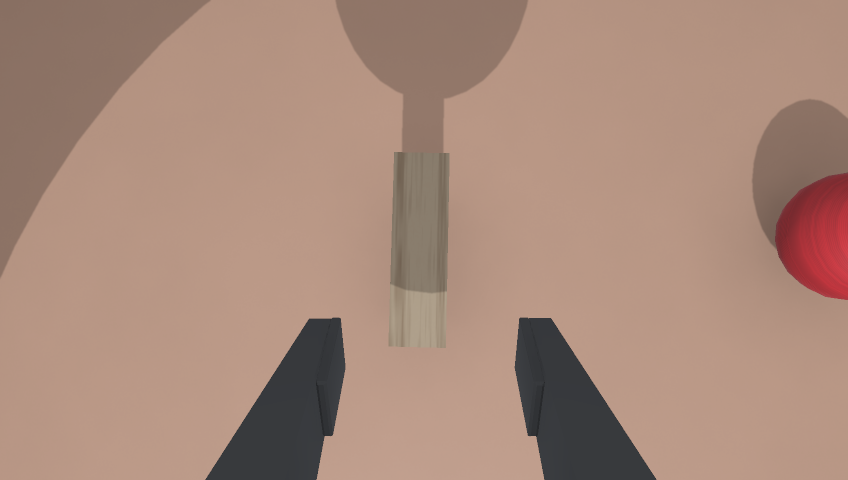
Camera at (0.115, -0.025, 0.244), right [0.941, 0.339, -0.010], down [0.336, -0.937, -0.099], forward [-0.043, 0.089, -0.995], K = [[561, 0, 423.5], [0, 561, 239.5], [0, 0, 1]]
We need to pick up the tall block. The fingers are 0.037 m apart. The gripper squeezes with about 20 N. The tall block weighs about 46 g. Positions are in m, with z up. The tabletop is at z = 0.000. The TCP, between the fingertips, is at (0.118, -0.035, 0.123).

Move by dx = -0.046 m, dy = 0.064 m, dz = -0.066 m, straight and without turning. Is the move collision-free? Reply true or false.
false

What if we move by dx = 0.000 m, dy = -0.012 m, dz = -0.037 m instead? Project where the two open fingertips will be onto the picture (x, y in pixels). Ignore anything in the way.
(349, 372) and (482, 372)

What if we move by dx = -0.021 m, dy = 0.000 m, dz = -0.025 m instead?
(284, 307) and (426, 306)
